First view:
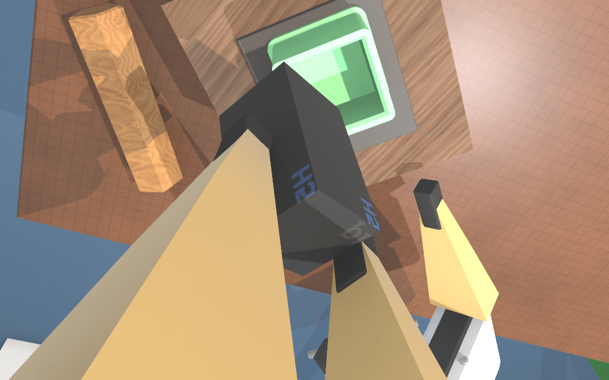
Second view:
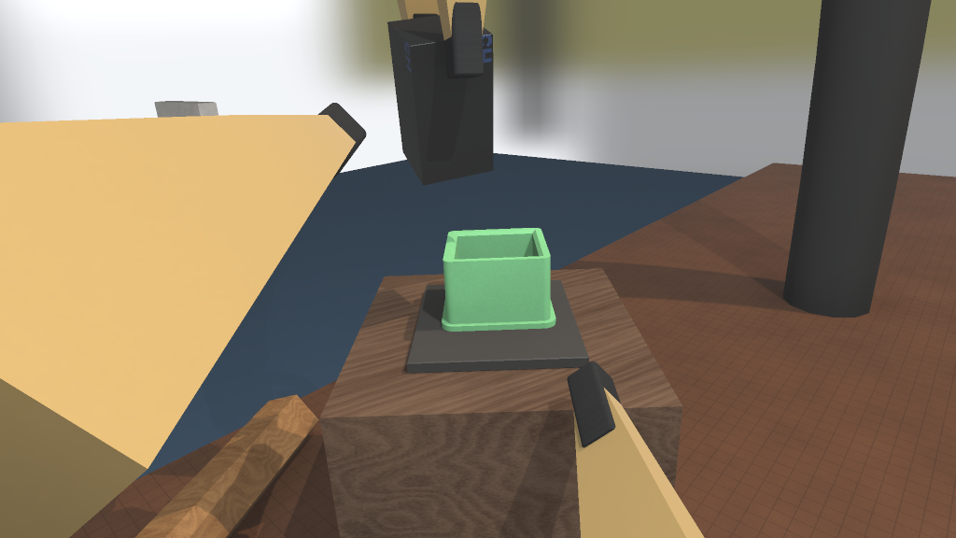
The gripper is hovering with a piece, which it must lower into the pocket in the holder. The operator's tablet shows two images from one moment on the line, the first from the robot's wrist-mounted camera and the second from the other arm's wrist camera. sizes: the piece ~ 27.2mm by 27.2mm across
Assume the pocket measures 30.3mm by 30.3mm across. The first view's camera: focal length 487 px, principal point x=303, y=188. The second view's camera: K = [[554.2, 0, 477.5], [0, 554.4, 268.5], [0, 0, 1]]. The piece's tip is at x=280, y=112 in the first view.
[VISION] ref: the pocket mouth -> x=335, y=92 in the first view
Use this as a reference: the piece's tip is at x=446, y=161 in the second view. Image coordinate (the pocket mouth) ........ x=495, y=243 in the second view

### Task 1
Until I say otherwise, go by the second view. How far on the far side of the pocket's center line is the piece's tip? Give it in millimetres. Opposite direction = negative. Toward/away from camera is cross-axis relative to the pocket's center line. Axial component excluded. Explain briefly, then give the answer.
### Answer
The second view: leading end at x=446, y=161, pocket at x=495, y=243
The first view: leading end at x=280, y=112, pocket at x=335, y=92
Let g be the gap along the axis, d the offset away from the second view's camera, and s the offset to the right in the second view
s ≈ -17.0 mm
In the second view it looks 31.8 mm out along the axis: 0.95 g + 0.31 d + 0.01 s = 31.8
In the first view it looks 1.0 mm out along the axis: 0.38 g - 0.92 d - 0.11 s = 1.0
Solving: g = 29.4 mm, d = 13.1 mm
Answer: 13.1
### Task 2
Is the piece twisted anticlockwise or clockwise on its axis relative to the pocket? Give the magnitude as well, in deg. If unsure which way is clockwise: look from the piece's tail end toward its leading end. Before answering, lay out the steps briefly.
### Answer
Across its leading end, its midline runs from x=412, y=168 to x=480, y=154
Matched to the pocket, that would run from x=411, y=162 to x=482, y=160
So it's rolled about 21° anticlockwise
Answer: Anticlockwise, 21°
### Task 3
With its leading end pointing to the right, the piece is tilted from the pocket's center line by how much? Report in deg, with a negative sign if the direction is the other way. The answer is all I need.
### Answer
-1
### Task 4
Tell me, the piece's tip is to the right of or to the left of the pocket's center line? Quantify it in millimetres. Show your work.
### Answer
Leading end at x=446, y=161, pocket at x=495, y=243
Gap along the axis ≈ 29.4 mm
Pushed straight in, it lands at x=451, y=235
Its miss has a component of 43.6 px to the left
Scale that way ≈ 2.57 px/mm
Offset = 43.6 / 2.57 = 17.0 mm
Answer: Left, 17.0 mm
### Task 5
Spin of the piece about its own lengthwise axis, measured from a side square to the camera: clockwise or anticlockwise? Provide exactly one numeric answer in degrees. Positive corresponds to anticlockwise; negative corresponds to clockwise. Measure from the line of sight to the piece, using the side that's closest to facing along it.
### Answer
17
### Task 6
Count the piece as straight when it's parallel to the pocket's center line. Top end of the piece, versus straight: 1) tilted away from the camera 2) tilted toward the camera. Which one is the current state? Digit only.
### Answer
2
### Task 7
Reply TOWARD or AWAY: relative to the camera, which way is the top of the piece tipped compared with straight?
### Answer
TOWARD
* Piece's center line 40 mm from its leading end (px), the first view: x=303, y=211
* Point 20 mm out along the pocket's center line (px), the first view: x=341, y=114
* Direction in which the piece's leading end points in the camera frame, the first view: [-0.18, -0.76, 0.62]
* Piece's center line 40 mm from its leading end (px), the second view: x=440, y=54
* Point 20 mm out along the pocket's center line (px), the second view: x=493, y=191
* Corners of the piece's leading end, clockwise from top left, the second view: x=402, y=152, x=467, y=139, x=493, y=170, x=423, y=185
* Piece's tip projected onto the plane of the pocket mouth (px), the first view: x=279, y=79
